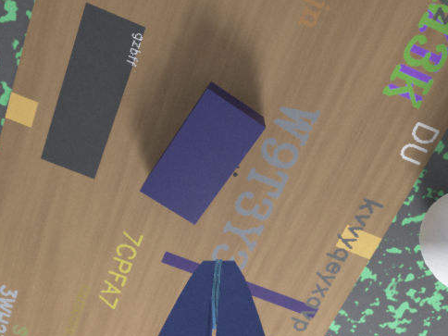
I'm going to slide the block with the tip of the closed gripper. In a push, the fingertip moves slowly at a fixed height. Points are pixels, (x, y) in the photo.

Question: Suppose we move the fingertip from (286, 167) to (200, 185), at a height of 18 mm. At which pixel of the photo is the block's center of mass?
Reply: (202, 153)

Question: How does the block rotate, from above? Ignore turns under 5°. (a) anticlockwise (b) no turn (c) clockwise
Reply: c
